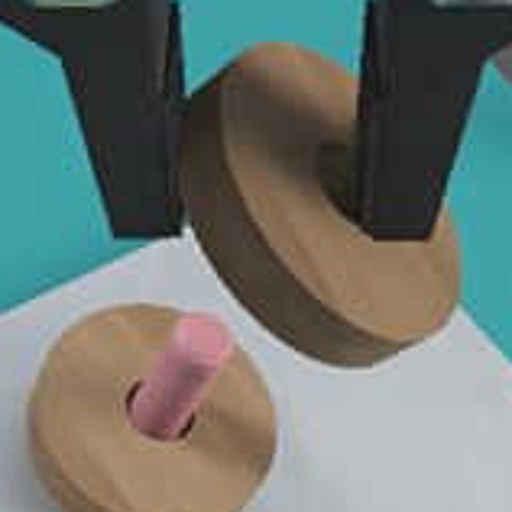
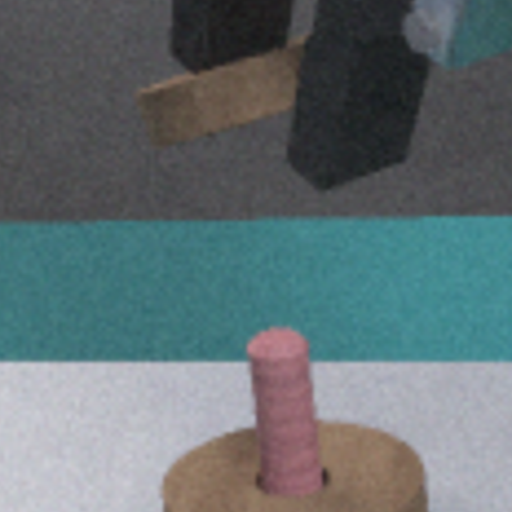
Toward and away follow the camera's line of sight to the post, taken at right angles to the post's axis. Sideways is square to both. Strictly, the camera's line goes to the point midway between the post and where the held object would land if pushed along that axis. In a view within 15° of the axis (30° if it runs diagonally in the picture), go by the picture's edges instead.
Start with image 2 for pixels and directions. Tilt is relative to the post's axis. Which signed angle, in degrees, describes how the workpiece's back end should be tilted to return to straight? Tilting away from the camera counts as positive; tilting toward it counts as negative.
-17.9°

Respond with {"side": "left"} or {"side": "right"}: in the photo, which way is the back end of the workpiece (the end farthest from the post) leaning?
{"side": "left"}

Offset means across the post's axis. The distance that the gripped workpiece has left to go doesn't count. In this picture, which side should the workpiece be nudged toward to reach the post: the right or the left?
It should be nudged toward the left.

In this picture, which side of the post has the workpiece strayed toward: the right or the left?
It has strayed toward the right.

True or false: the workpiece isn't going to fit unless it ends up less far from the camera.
True

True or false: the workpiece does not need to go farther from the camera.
True
